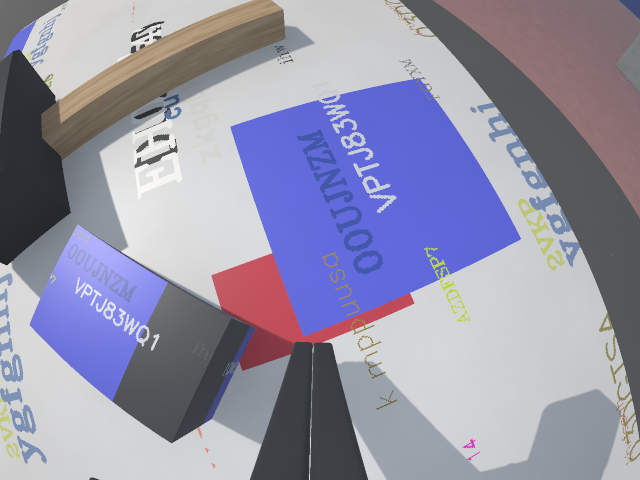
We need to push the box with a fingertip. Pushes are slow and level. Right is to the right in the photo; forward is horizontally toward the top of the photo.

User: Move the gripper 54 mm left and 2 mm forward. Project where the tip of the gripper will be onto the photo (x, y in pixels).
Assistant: [156, 340]

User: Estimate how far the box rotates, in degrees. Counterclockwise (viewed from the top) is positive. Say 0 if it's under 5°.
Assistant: 0

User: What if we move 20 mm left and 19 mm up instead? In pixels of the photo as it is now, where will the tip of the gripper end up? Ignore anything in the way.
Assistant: [237, 353]

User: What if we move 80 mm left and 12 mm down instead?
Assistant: [115, 339]

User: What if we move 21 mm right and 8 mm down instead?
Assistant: [374, 353]
